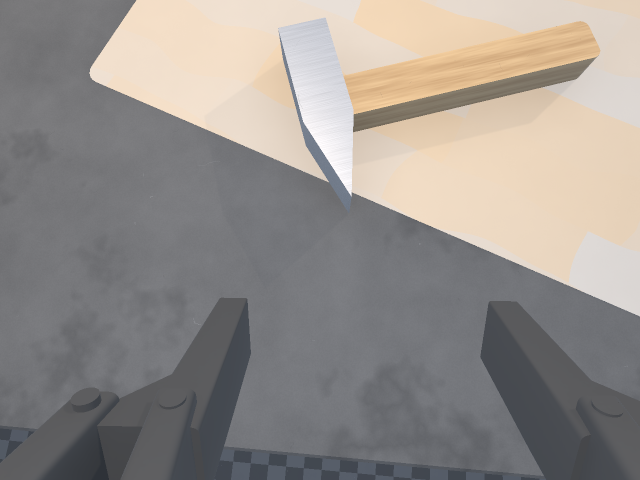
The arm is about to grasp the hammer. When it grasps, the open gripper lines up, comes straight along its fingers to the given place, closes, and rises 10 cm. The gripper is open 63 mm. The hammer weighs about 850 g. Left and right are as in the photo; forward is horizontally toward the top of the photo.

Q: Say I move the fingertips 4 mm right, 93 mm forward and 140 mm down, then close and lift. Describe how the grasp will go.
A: It swings in the fingers, since they grip too far from its center of mass.
